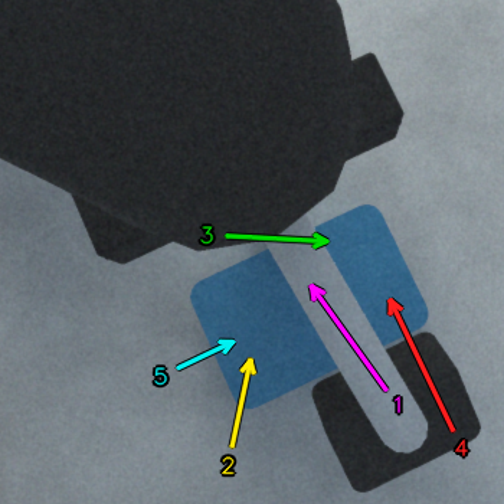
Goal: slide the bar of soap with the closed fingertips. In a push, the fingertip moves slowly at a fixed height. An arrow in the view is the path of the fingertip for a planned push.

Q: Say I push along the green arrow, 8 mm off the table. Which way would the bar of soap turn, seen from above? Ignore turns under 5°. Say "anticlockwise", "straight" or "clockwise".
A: clockwise
